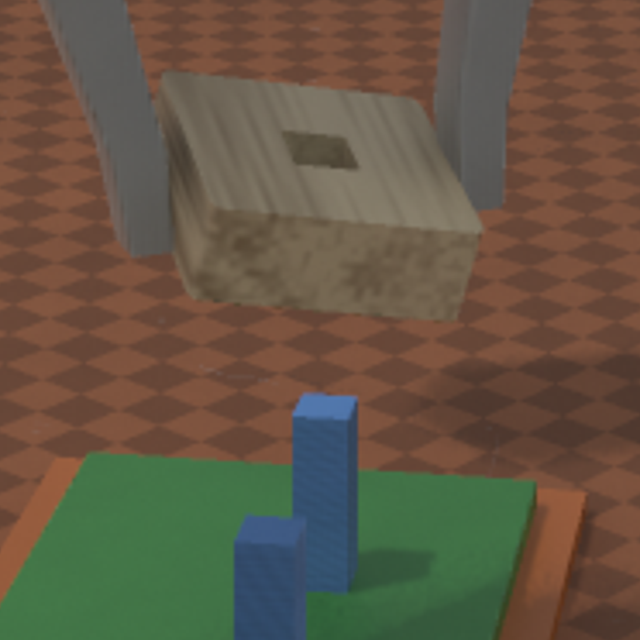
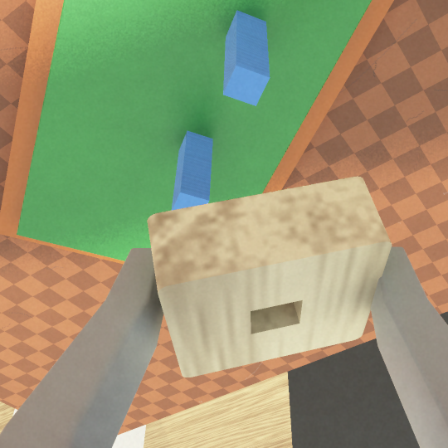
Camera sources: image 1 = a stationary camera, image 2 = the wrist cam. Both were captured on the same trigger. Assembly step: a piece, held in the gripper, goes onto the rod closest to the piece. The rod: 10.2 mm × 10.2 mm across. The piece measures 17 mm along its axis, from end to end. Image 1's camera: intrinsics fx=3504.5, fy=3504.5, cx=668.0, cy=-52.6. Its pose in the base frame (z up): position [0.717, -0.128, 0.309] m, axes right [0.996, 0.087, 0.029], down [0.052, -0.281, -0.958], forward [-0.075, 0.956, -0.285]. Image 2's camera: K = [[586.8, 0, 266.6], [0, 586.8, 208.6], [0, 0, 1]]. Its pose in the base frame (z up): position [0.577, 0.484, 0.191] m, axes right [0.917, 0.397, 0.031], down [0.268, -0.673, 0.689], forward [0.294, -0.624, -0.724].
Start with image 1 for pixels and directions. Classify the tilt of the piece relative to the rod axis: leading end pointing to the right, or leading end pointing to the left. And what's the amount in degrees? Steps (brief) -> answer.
Leading end at x=295, y=239
10 mm back along its center line: x=310, y=185
If it were straight, that would be at x=295, y=181
The difference has a component of 14.9 px to the right
At about 6.28 px/mm, that's 14.9 / 6.28 = 2.4 mm
Its rear end leans asin(2.4 / 10) = 14° that way, so its leading end points to the left
Answer: 14° left
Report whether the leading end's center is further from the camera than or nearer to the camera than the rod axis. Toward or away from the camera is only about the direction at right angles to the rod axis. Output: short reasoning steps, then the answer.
Image 1: leading end at x=295, y=239, rod at x=270, y=530
Image 2: leading end at x=258, y=253, rod at x=246, y=86
Let g be the gap along the axis, d the offset away from image 1's camera, and s the offset to the right in image 1
s ≈ 4.3 mm
In image 1 it looks 46.1 mm out along the axis: 0.9 g + 0.44 d = 46.1
In image 2 it looks 37.3 mm out along the axis: 0.53 g - 0.83 d + 0.17 s = 37.3
Solving: g = 55.5 mm, d = -8.7 mm
Answer: nearer
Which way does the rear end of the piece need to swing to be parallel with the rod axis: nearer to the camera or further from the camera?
further
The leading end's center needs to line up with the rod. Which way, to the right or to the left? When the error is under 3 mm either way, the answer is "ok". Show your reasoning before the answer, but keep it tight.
Leading end at x=295, y=239, rod at x=270, y=530
Gap along the axis ≈ 55.6 mm
Pushed straight on, it lands at x=296, y=553
Its miss has a component of 25.7 px to the right
Scale that way ≈ 6.04 px/mm
Offset = 25.7 / 6.04 = 4.3 mm
Answer: left
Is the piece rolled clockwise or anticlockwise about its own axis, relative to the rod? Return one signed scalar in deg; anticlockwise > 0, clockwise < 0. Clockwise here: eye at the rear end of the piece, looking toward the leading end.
24
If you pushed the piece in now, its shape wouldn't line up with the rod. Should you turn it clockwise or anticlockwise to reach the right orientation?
Turn it clockwise.
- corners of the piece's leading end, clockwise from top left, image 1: x=137, y=157, x=393, y=183, x=460, y=324, x=188, y=300
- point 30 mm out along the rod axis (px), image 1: x=269, y=364
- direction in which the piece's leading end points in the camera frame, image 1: [-0.28, 0.89, 0.37]
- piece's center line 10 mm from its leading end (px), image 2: x=268, y=291
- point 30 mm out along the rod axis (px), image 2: x=246, y=151
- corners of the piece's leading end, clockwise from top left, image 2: x=145, y=214, x=364, y=173, x=340, y=281, x=173, y=317
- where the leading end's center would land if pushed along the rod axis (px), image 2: x=254, y=114
